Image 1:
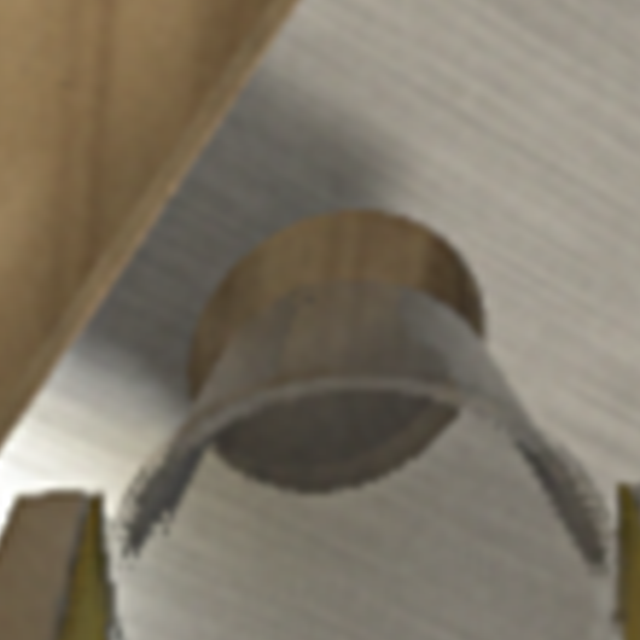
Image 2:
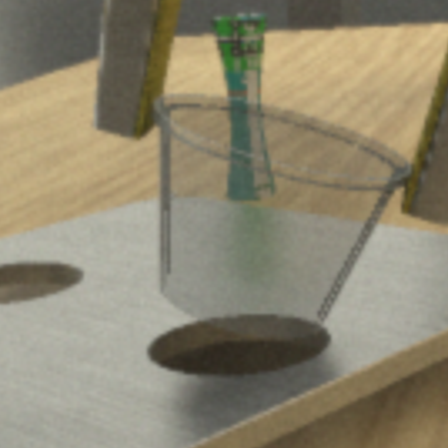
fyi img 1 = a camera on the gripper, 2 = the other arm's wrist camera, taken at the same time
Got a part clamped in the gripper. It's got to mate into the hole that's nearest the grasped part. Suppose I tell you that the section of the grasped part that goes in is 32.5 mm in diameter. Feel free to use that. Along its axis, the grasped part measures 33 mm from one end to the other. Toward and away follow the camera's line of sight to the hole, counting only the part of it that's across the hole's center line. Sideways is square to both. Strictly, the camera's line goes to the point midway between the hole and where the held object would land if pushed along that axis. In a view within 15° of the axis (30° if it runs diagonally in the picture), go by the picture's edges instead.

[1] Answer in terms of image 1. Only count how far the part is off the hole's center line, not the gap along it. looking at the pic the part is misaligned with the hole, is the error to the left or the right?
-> to the left

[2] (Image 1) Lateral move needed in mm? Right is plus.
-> 1.9 mm

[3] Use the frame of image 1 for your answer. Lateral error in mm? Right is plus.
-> -1.9 mm

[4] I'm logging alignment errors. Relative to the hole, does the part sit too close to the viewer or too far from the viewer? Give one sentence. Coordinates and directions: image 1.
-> It sits too far from the viewer.

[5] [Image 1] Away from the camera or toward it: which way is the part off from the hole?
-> away

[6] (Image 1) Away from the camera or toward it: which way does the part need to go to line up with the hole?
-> toward

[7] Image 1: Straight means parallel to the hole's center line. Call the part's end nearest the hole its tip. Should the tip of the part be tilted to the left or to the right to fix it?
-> The tip should be tilted to the left.
